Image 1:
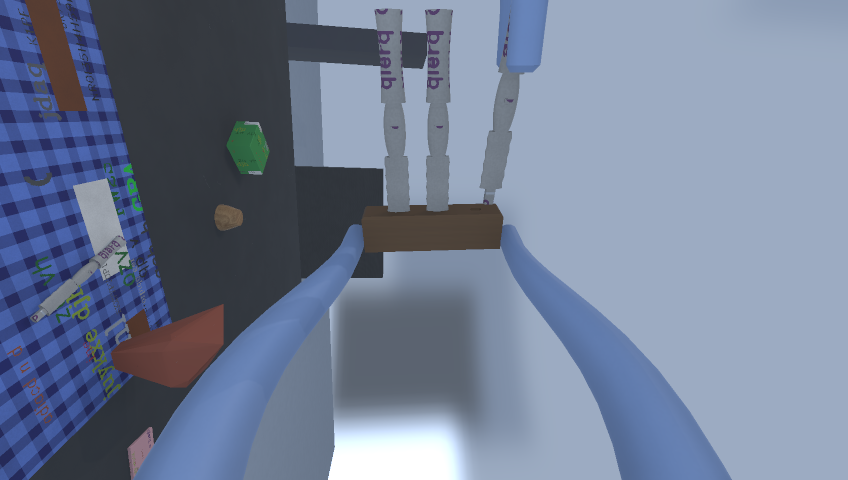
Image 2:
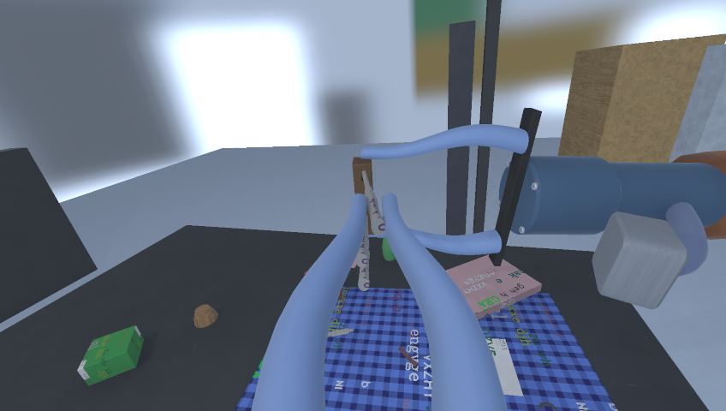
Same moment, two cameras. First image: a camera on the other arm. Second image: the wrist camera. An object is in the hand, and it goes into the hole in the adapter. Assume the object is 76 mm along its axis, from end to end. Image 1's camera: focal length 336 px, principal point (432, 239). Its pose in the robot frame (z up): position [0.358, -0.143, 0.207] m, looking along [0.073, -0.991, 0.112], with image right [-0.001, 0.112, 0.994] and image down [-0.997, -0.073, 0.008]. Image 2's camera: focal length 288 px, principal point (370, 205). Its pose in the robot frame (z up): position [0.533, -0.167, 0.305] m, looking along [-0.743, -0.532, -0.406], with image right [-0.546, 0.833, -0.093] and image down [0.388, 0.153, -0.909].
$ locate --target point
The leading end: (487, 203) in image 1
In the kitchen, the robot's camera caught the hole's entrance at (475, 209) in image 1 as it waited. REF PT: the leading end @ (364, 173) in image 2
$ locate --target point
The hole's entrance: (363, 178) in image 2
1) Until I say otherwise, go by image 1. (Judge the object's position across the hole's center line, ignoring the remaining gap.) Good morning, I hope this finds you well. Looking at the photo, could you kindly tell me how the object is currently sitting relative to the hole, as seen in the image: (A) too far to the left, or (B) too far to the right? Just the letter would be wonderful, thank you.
B

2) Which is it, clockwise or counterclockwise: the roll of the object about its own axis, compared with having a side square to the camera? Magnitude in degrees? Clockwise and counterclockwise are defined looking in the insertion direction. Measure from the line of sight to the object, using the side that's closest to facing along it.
Unclear from this view: somewhere between 5° counterclockwise and 52° counterclockwise. I'd look again from closer, or from another side.

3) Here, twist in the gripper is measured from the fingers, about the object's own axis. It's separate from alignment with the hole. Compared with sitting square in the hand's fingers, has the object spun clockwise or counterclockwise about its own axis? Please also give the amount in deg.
Unclear from this view: somewhere between 2° clockwise and 38° counterclockwise. A closer look or another angle would help.

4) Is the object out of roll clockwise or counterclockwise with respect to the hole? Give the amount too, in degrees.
Unclear from this view: probably between 18° clockwise and 22° counterclockwise. I'd look again from closer, or from another side.

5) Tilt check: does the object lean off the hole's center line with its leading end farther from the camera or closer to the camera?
Farther

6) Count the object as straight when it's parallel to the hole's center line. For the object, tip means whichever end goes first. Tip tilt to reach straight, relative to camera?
5° toward the camera.

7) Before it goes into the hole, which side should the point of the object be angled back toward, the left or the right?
It should be angled back toward the right.

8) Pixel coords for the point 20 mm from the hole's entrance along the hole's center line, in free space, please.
(478, 162)

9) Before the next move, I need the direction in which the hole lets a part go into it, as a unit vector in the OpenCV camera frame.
[0.00, 0.88, 0.48]

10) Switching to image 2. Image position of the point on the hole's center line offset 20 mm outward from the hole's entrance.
(362, 190)

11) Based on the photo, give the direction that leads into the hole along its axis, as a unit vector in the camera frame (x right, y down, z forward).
[0.00, -0.46, 0.89]

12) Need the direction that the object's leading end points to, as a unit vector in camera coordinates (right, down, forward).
[-0.10, -0.40, 0.91]

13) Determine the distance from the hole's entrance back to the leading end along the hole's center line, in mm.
3.0 mm

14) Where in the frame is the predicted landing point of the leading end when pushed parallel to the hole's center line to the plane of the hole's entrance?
(364, 172)

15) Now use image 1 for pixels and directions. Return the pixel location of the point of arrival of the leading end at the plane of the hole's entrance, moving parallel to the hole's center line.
(487, 209)

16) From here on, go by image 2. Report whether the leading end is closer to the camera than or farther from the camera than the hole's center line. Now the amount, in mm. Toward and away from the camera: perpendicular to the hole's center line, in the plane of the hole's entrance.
Closer, 4.9 mm

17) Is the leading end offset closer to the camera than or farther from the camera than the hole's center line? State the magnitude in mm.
Closer, 4.9 mm
